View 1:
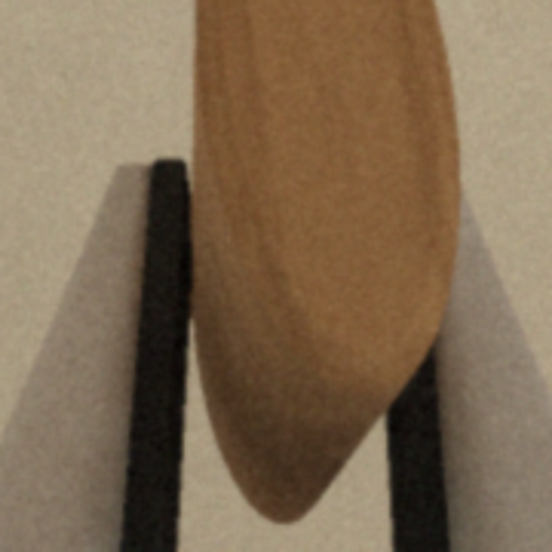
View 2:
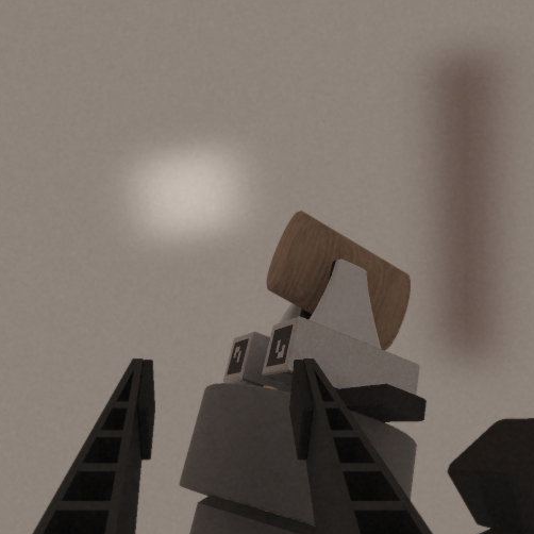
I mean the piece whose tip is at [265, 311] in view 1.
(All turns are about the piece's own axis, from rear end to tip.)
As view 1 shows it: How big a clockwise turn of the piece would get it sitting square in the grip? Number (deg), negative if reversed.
7
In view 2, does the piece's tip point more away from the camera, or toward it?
toward
